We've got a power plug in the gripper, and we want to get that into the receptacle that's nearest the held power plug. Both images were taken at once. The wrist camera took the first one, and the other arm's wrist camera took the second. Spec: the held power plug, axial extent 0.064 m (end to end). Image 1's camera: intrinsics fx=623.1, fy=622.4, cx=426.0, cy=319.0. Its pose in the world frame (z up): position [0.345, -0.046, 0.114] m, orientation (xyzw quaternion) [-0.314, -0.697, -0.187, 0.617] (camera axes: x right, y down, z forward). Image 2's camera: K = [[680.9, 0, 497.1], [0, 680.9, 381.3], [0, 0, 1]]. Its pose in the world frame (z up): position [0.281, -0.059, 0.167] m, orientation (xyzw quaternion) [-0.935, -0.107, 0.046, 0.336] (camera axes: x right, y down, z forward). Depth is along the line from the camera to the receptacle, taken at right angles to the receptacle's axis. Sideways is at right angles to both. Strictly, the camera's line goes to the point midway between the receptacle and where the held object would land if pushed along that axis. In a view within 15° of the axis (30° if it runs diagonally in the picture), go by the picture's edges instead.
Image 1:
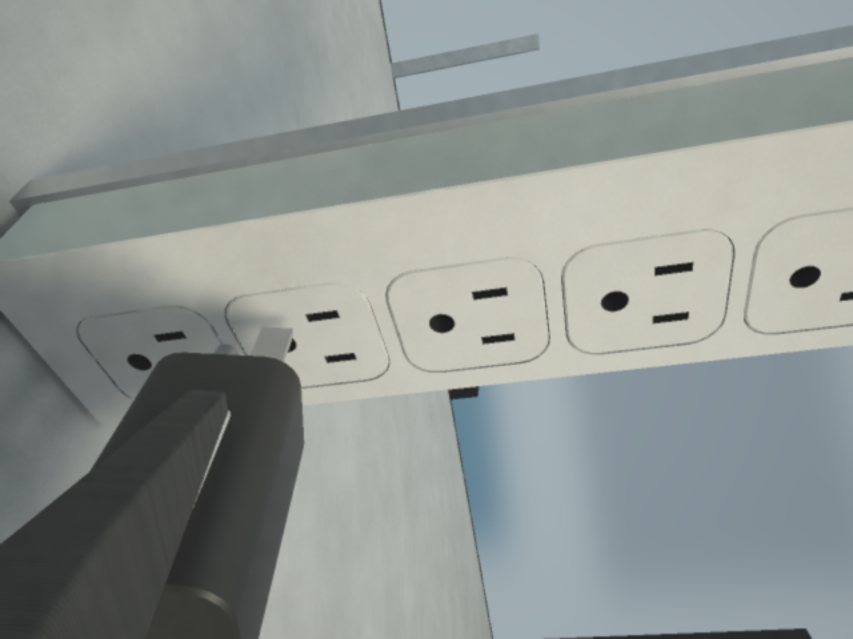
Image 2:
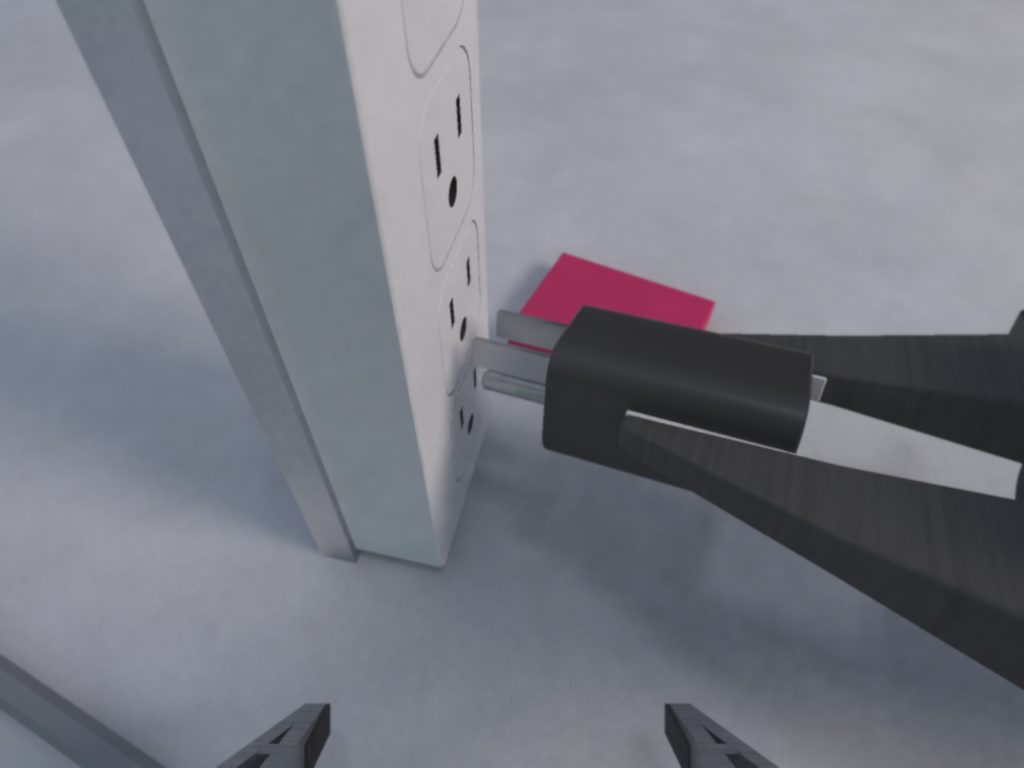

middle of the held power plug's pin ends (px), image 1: [255, 353]
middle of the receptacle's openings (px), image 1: [309, 340]
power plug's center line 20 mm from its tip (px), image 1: [230, 416]
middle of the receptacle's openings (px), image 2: [461, 309]
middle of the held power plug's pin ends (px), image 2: [485, 356]
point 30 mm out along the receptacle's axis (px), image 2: [602, 332]
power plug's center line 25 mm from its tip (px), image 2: [594, 383]
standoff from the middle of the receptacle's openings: 6 mm
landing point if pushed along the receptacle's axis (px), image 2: [460, 352]
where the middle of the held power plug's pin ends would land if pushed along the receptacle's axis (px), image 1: [261, 335]
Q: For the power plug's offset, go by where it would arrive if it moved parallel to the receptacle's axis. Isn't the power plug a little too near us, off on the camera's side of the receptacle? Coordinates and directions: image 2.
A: No
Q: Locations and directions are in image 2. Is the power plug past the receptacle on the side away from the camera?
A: Yes
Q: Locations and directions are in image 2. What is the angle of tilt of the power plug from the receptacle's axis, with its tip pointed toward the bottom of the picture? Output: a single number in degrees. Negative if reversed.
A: -4
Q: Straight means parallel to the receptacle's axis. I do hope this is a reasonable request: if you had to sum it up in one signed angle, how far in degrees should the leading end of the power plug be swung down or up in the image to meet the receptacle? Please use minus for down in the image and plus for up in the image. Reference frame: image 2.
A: -4°
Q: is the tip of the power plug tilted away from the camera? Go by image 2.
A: yes
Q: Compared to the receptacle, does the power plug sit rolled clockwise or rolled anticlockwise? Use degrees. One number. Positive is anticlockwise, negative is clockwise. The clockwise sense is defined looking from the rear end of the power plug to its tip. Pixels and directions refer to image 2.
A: -15
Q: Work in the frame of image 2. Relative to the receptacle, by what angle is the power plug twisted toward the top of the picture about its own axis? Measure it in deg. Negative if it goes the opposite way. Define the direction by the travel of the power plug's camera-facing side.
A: 15
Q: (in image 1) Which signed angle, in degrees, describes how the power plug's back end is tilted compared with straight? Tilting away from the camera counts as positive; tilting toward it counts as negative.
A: -10°
